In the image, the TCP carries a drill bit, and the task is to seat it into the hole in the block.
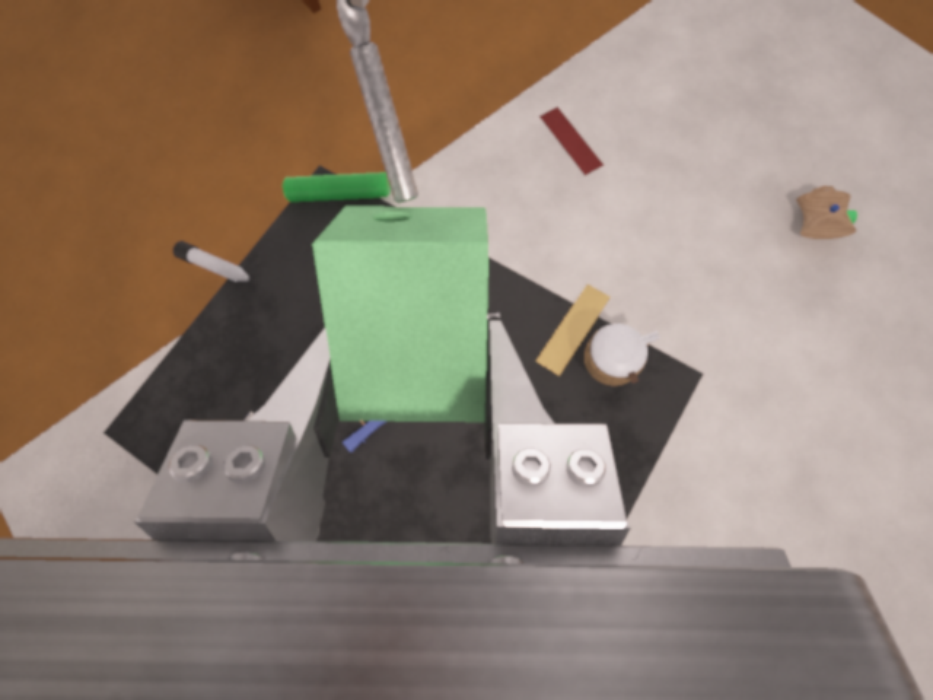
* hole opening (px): x=392, y=216
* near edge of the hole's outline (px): x=392, y=221
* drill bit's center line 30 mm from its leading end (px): x=359, y=34
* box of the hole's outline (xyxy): [374, 212, 409, 221]
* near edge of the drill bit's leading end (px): x=407, y=201
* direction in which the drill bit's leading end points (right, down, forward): [0.24, 0.89, 0.39]
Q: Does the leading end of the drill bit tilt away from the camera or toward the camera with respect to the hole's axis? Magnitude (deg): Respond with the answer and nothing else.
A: toward, 8°
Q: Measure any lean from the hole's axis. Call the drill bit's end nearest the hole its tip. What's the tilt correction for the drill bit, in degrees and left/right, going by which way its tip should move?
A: 13° left
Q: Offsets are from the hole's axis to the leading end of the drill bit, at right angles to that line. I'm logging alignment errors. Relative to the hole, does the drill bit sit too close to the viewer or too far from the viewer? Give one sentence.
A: It sits too far from the viewer.
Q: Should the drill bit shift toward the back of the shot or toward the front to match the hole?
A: Toward the front
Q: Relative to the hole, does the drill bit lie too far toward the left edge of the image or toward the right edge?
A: It lies too far toward the right edge.
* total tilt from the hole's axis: 15°
